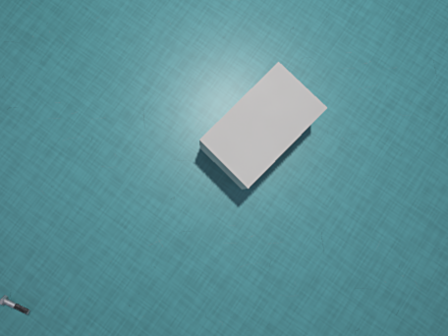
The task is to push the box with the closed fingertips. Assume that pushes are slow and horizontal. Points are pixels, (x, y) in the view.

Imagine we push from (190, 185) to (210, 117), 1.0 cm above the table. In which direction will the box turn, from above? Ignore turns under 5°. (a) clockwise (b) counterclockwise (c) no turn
a
